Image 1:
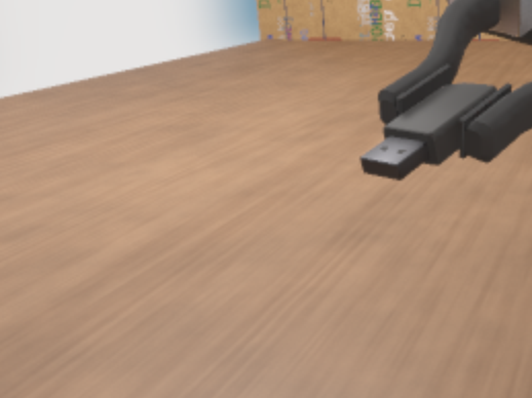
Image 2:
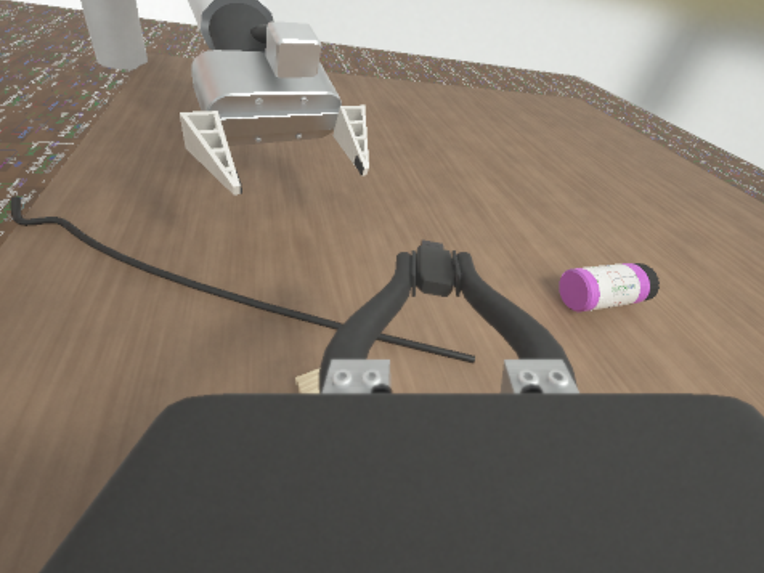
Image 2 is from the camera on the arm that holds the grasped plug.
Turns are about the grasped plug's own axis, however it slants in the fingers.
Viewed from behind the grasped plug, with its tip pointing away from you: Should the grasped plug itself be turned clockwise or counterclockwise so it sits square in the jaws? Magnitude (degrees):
11 deg counterclockwise
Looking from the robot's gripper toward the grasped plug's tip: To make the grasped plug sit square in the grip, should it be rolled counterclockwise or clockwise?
counterclockwise
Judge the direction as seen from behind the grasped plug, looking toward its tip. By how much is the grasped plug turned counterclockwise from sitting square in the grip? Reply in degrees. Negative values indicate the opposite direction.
-11
